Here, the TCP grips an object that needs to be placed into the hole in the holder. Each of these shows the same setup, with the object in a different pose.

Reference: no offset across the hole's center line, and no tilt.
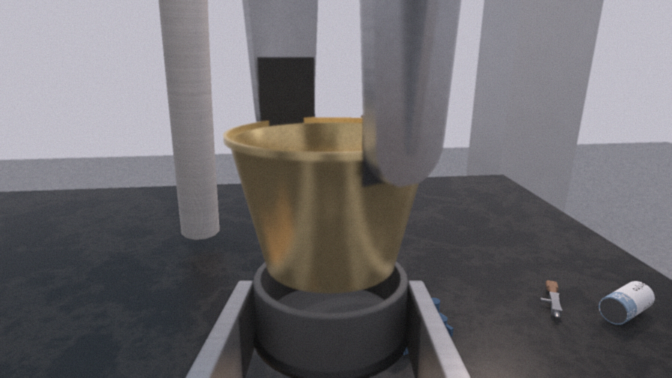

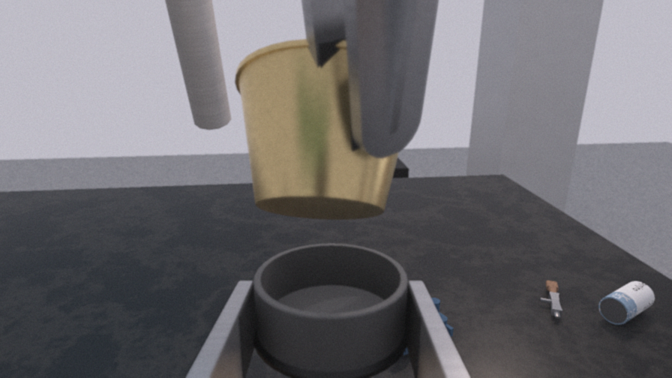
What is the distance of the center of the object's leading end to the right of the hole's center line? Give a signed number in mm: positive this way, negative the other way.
-3.6

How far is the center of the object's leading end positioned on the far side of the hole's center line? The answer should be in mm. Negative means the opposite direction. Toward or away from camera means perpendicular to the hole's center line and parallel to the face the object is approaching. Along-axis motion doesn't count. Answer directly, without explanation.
+4.7

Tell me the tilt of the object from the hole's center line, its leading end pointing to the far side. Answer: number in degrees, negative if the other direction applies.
-30
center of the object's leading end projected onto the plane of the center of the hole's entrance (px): (320, 268)

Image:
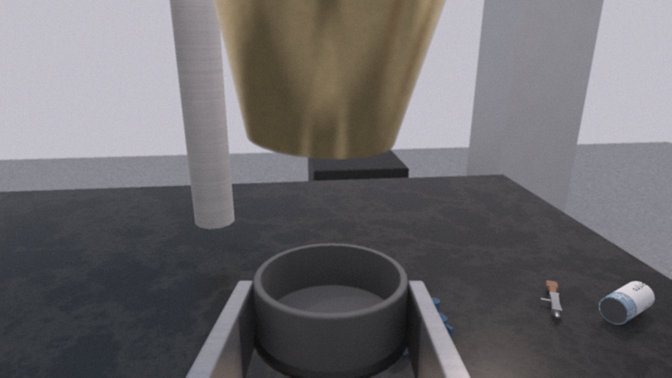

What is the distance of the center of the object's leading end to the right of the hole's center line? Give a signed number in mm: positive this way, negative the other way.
-2.8

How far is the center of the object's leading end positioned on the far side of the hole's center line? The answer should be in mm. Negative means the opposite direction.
-7.8

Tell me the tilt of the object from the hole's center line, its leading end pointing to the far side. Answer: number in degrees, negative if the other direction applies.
+5
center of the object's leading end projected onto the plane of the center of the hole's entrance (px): (322, 285)

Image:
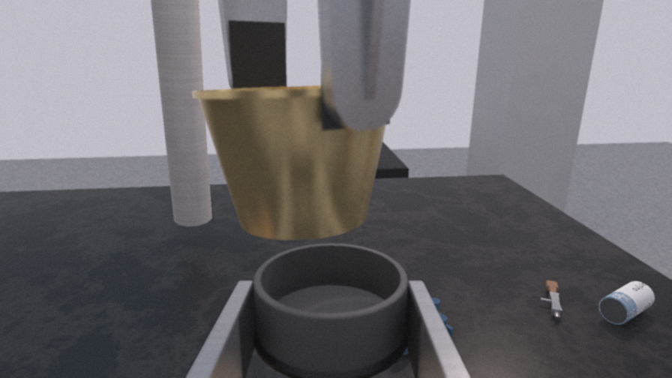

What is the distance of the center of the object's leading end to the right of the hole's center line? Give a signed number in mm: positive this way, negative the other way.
-9.3

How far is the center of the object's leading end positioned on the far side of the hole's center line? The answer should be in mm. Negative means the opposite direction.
+8.0

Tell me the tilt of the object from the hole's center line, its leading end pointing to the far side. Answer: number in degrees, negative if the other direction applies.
-3
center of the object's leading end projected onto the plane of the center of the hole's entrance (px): (304, 264)

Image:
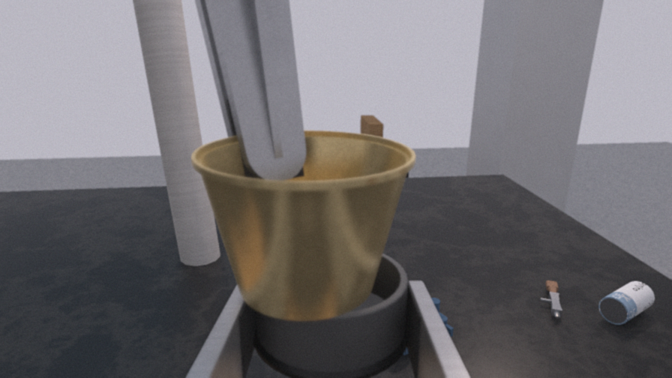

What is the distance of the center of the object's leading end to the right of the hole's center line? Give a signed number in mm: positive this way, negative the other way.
-8.4

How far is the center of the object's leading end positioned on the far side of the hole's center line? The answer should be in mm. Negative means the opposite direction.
-6.3

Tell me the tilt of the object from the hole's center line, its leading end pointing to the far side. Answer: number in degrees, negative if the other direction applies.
+1
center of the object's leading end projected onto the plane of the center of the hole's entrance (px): (306, 283)
